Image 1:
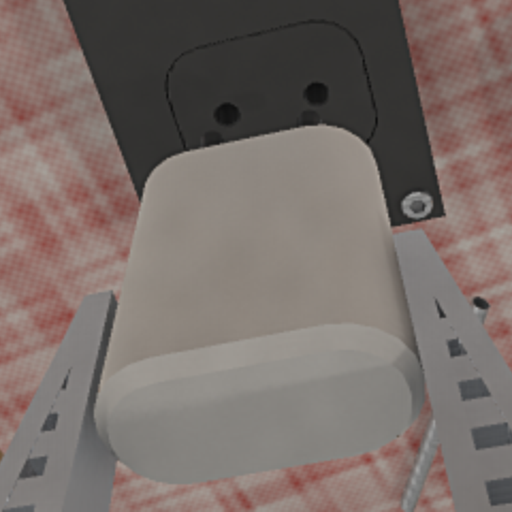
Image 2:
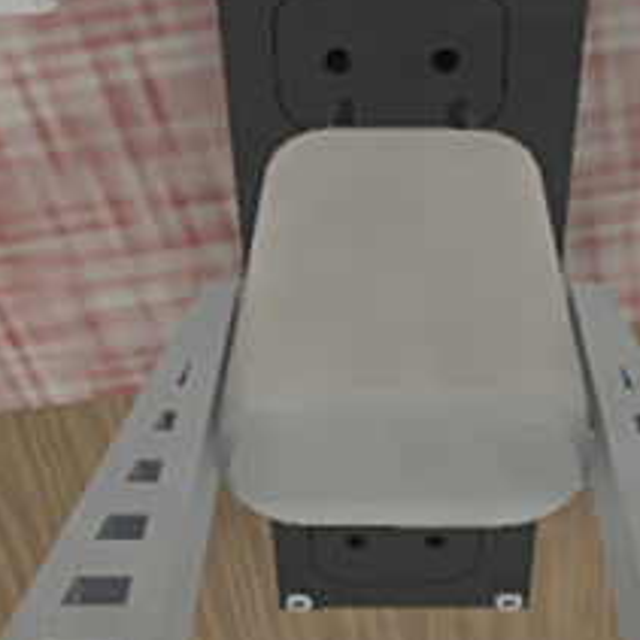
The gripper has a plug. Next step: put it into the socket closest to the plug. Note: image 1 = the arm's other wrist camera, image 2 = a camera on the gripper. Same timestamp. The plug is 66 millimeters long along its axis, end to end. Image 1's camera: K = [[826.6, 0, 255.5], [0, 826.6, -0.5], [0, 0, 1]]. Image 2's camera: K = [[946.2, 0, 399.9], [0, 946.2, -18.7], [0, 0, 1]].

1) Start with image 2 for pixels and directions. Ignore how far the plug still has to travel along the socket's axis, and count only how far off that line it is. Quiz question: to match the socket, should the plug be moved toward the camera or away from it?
Toward it
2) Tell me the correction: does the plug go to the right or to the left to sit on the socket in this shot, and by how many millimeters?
To the left, 2 millimeters
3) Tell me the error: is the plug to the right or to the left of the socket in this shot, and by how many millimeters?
To the right, 2 millimeters
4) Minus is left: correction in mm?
-2 mm
